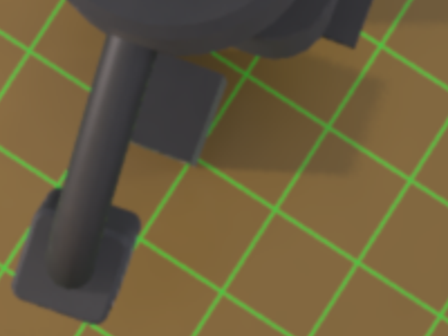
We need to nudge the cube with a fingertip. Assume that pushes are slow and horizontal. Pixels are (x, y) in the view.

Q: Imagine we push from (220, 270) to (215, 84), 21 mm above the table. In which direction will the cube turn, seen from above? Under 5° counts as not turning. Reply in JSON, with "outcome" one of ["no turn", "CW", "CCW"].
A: {"outcome": "CCW"}
